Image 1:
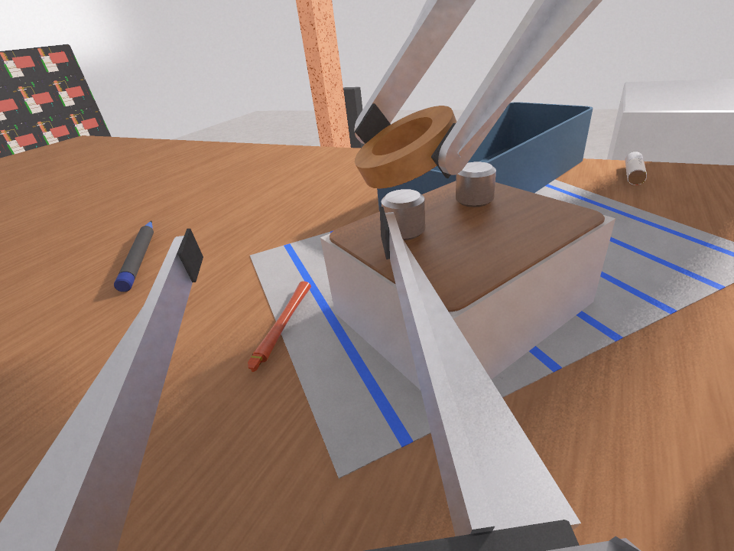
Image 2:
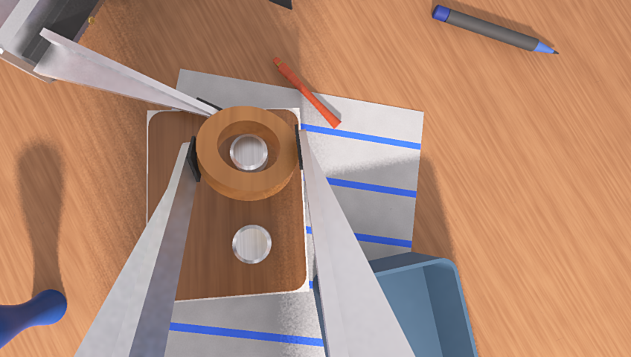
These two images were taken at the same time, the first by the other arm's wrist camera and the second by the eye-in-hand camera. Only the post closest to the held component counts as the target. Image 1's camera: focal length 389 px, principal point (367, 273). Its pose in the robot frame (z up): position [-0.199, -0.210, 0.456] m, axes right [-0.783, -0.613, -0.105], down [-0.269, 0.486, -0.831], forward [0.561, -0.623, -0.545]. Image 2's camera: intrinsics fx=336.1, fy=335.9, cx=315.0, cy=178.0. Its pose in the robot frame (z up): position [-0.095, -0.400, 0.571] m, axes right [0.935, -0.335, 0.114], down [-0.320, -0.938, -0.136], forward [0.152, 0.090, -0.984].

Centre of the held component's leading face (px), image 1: (411, 157)
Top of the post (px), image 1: (402, 195)
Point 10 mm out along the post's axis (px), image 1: (401, 175)
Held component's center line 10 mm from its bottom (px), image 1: (402, 138)
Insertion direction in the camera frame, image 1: [0.11, 0.83, 0.55]
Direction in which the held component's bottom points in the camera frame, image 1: [0.47, 0.70, 0.53]
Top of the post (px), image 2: (248, 151)
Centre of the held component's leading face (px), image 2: (247, 157)
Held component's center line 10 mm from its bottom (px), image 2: (249, 146)
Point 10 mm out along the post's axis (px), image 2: (247, 146)
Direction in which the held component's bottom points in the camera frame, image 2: [-0.26, 0.47, 0.84]
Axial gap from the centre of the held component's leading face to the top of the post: 17.0 mm
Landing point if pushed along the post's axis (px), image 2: (250, 163)
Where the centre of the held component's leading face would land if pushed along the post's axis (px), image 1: (412, 191)
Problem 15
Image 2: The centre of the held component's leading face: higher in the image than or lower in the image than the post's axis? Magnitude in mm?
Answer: Lower, 7.1 mm
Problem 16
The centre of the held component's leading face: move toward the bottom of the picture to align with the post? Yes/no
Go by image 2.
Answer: No
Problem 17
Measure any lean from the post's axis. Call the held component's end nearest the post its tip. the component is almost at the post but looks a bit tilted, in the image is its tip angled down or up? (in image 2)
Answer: its tip is angled down.
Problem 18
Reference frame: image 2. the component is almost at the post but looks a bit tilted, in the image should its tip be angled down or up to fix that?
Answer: its tip should be angled up.
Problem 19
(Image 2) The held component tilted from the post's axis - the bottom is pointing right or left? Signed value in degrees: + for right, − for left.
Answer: -8.7
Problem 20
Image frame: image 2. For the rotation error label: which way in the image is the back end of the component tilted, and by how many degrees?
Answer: Right, 8.7°
